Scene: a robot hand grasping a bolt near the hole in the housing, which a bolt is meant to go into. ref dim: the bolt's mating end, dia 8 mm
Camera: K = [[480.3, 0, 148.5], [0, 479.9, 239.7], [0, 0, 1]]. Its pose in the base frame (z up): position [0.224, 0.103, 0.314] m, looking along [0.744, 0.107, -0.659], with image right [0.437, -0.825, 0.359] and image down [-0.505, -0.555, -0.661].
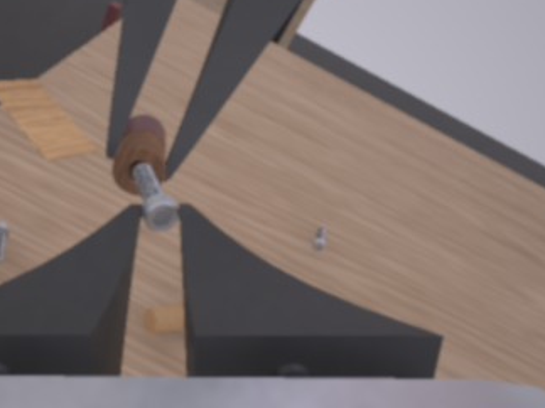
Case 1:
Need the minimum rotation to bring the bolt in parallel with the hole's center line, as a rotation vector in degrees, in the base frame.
[-3, -1, -15]
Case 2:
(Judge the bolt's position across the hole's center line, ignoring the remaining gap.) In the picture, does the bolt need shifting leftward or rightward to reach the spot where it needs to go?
It needs shifting leftward.
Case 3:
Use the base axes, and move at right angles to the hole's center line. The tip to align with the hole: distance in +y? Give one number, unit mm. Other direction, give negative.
0.7
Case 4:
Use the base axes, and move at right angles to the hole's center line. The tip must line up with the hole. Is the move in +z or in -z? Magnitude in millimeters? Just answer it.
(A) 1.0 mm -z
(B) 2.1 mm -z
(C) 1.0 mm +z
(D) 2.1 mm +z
B
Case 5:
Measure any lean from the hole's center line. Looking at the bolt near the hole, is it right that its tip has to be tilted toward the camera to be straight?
No
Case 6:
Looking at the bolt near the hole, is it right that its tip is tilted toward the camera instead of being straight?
Yes
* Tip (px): [142, 172]
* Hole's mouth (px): [138, 172]
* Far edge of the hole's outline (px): [137, 182]
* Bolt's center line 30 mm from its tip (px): [160, 215]
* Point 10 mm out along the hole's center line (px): [137, 183]
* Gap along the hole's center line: 3.6 mm
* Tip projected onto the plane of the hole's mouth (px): [142, 168]
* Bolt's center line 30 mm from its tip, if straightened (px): [138, 208]
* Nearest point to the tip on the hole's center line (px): [138, 176]
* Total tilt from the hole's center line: 16°
